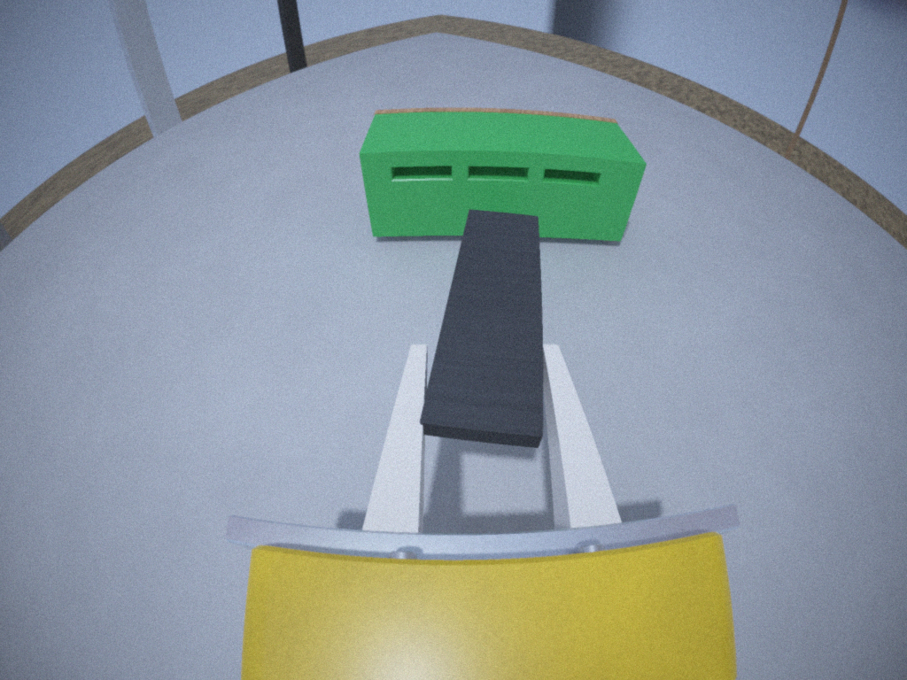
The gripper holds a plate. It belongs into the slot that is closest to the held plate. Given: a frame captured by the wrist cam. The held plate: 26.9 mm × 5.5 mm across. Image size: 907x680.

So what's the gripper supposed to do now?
Swing the plate's back end 6 degrees right and 9 degrees away from the camera, pivoting on its tip. Shift the plate 1.1 mm right and 4.0 mm away from the camera. Then push it straight in.
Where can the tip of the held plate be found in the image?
[503, 218]
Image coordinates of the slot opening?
[498, 173]
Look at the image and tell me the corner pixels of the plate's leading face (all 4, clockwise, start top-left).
[469, 209], [538, 215], [536, 227], [468, 221]
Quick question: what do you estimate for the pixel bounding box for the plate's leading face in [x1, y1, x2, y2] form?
[468, 209, 538, 227]
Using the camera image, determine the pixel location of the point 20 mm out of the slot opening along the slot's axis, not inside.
[502, 196]
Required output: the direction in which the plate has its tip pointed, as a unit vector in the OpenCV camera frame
[0.14, -0.71, 0.69]
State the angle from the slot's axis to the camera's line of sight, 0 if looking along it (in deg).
31 degrees
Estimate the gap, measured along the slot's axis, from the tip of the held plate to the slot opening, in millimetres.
40.8 mm
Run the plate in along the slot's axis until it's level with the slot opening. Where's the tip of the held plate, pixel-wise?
[495, 166]
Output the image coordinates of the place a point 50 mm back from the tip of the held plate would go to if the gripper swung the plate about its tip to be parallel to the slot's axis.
[516, 317]
